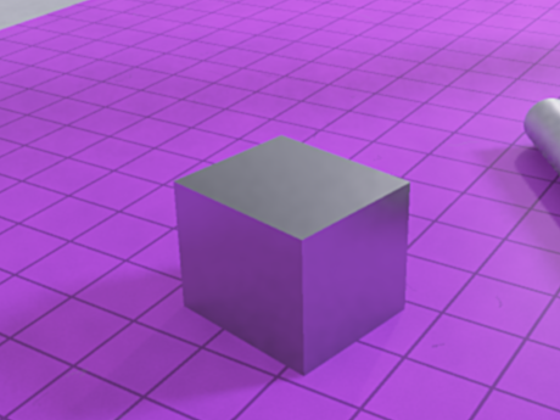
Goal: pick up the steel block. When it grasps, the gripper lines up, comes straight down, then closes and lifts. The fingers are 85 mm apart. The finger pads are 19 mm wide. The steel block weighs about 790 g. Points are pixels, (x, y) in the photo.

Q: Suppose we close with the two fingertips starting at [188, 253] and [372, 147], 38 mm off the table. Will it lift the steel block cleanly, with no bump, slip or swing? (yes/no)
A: yes
